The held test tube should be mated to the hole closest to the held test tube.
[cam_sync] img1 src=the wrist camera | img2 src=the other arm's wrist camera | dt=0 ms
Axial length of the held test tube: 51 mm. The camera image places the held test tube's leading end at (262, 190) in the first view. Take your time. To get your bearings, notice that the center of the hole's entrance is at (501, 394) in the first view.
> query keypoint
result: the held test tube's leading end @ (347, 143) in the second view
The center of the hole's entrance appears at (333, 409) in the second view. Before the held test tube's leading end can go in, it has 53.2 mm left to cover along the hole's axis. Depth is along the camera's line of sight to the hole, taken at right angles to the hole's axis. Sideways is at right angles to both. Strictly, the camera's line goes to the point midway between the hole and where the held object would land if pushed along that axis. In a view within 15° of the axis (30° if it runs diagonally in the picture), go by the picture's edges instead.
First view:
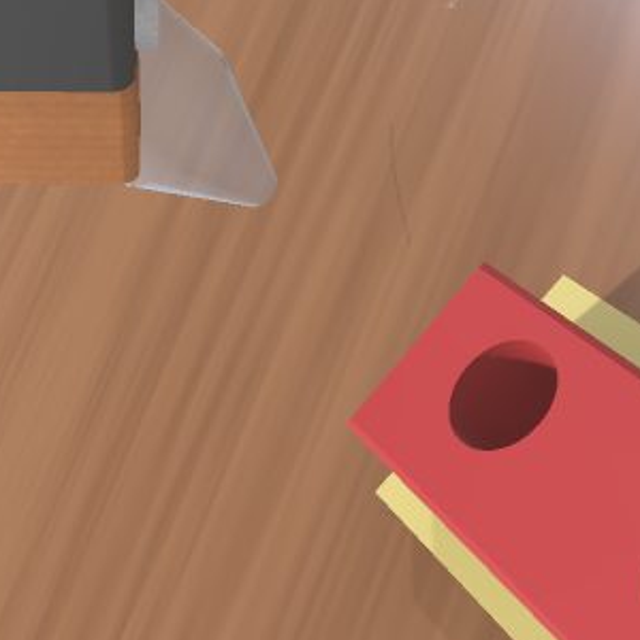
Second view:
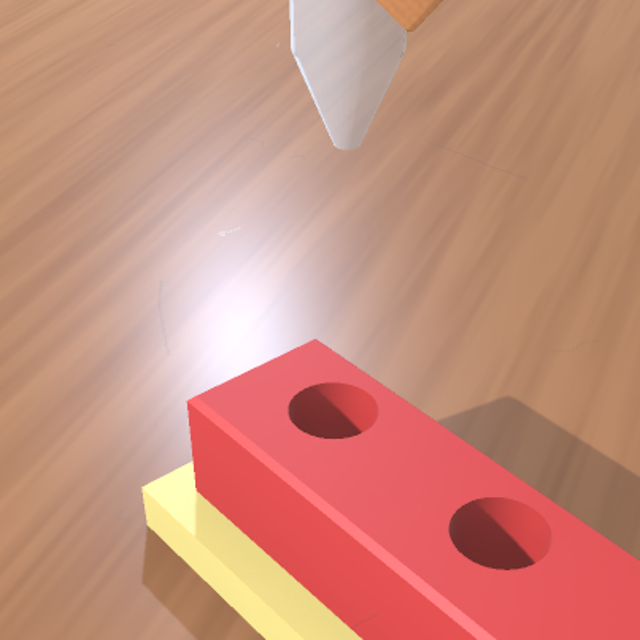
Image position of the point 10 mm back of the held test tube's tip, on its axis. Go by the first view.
(200, 140)
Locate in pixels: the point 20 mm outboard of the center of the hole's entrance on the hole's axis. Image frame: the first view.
(420, 328)
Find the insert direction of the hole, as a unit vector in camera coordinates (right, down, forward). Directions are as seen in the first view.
[0.67, 0.39, 0.63]
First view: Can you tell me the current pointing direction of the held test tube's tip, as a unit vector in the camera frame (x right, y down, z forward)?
[0.68, 0.37, 0.63]
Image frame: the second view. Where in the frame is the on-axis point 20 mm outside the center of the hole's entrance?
(334, 320)
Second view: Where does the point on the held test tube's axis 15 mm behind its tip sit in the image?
(348, 46)
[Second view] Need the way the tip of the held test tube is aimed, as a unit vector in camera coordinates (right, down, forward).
[0.00, 0.73, 0.69]
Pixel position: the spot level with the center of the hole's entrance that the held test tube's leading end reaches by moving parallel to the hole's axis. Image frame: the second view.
(341, 412)
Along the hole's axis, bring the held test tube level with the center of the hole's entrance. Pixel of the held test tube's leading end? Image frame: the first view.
(511, 396)
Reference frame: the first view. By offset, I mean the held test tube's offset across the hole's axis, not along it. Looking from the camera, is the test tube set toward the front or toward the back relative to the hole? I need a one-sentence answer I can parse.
It is set toward the front.
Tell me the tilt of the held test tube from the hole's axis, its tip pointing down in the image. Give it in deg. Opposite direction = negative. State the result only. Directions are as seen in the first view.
-1
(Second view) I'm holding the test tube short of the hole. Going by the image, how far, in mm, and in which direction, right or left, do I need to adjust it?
2 mm, left
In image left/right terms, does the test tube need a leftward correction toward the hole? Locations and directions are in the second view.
Yes
